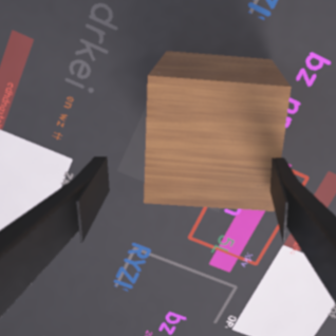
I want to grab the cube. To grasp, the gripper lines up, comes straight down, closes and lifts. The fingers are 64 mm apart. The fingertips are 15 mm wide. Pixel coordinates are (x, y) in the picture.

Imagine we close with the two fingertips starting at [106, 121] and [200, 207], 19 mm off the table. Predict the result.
It slips out as the fingers close.
